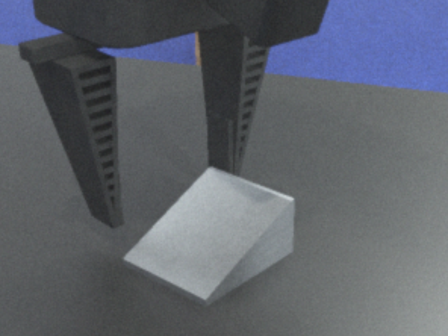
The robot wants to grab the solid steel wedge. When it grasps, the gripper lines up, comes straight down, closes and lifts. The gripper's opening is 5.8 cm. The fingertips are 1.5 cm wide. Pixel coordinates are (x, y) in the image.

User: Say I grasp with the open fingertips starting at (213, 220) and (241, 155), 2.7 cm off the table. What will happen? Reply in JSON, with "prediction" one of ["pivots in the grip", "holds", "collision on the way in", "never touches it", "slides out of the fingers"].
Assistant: {"prediction": "never touches it"}
